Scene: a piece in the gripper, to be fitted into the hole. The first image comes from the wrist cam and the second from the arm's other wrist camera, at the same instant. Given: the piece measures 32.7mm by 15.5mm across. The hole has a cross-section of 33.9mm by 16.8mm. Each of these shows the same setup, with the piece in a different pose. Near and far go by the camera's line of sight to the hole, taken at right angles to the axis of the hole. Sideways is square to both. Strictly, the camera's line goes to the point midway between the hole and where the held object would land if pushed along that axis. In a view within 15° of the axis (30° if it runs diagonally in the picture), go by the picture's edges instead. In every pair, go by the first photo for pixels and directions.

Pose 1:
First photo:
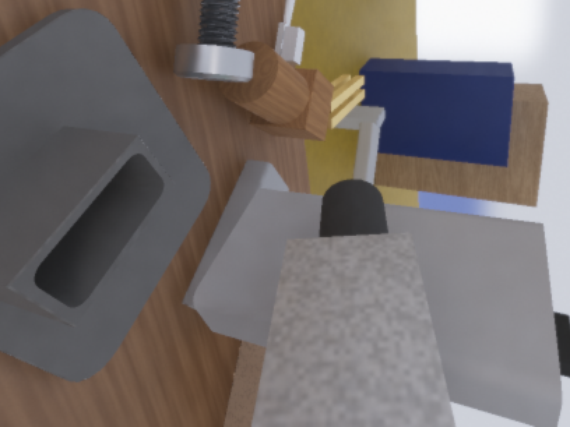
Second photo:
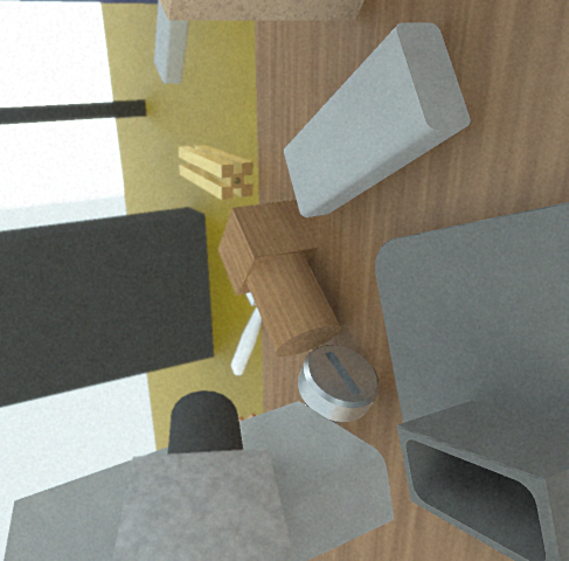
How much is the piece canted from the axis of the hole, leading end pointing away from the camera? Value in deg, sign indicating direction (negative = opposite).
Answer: 3

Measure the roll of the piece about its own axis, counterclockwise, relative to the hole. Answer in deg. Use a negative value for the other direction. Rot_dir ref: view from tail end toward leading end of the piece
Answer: -7

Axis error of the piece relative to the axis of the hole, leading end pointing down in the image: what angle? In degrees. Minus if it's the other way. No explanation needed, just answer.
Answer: 1

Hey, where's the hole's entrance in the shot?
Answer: (110, 224)

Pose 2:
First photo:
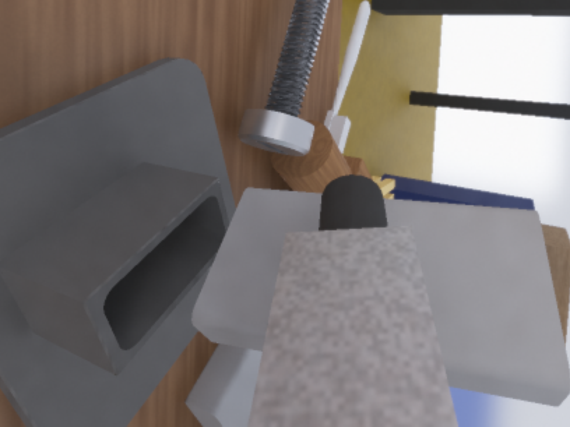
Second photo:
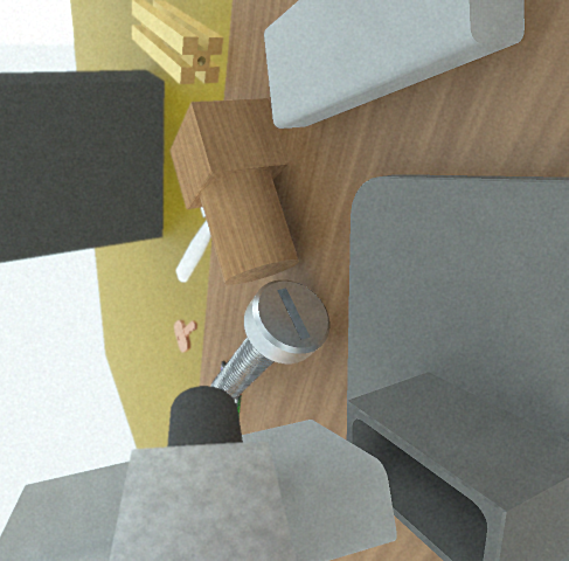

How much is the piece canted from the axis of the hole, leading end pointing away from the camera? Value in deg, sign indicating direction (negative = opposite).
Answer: -5

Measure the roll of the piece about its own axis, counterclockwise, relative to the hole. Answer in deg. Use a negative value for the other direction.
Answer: 18

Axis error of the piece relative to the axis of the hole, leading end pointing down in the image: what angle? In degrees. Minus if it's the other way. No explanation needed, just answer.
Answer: 8

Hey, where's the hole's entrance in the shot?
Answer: (175, 264)

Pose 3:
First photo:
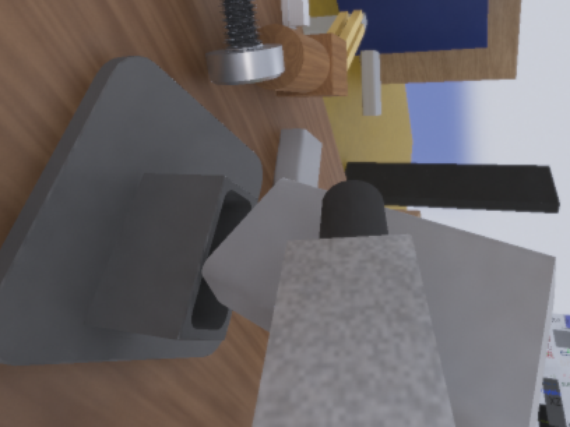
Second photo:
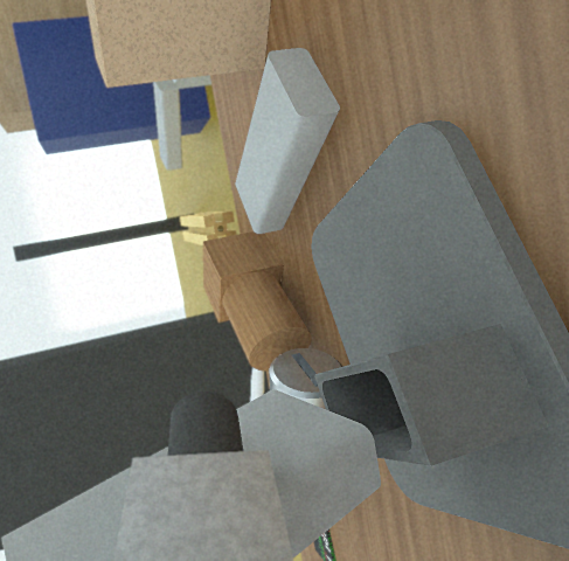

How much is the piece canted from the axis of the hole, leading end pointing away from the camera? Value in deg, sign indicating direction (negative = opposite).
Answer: 13

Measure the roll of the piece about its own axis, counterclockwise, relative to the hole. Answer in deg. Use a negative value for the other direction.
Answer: -26

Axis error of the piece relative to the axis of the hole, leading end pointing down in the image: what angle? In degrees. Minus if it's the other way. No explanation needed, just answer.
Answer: -13

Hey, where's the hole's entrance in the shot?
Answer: (225, 256)
